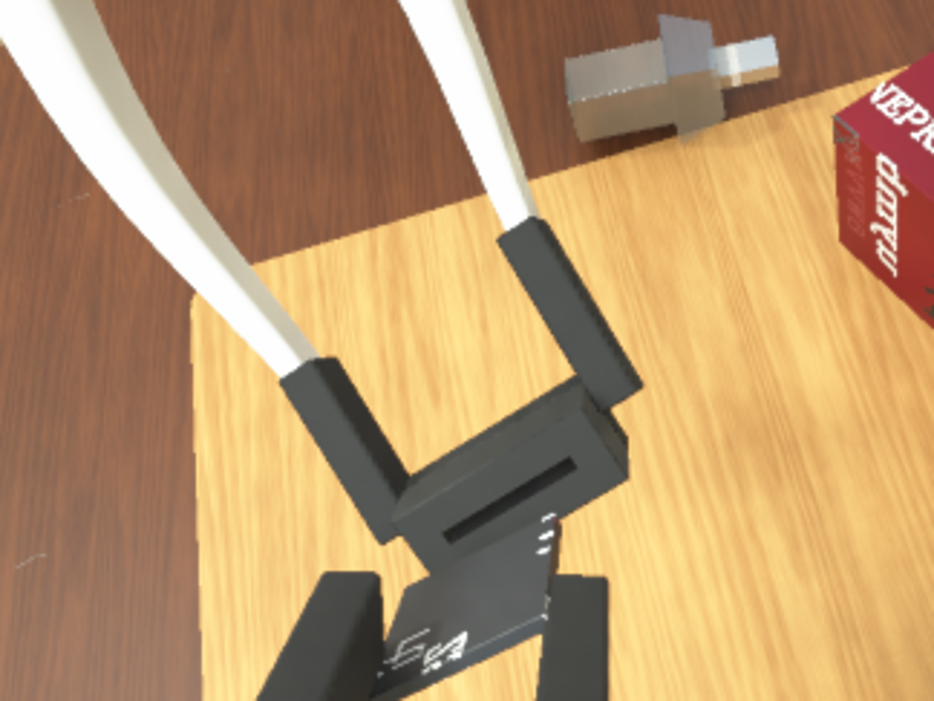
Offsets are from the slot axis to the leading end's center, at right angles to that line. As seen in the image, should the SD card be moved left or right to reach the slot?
Right
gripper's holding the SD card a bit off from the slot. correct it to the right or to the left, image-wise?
to the right
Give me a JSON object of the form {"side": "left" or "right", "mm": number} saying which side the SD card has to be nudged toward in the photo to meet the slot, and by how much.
{"side": "right", "mm": 2.0}
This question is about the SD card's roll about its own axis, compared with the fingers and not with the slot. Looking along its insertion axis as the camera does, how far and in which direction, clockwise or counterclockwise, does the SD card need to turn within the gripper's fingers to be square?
It needs to turn 29° clockwise in the fingers.
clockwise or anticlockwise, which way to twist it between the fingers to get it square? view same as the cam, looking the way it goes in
clockwise
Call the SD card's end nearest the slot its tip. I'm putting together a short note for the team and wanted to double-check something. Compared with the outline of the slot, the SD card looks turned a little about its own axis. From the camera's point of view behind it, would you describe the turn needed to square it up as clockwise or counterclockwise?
Counterclockwise
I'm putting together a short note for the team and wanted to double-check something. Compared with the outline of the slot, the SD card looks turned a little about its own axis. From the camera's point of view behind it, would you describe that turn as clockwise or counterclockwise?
Clockwise
